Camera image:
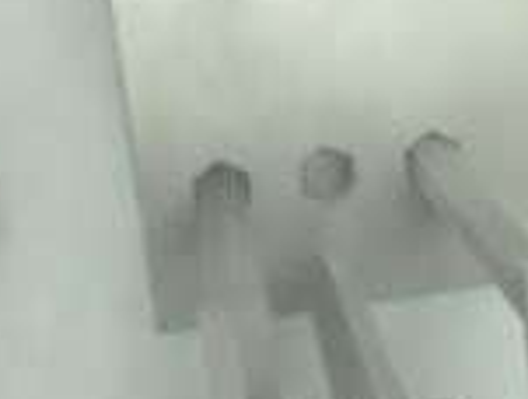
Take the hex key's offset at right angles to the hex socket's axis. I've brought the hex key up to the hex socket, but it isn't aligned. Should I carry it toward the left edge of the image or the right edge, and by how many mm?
The right edge, 2 mm
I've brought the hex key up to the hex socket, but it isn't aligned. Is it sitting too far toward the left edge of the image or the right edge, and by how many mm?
The left edge, 2 mm
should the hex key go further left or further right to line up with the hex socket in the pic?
further right
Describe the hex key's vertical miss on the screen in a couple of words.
Too far down
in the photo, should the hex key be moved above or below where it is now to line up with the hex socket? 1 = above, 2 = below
1
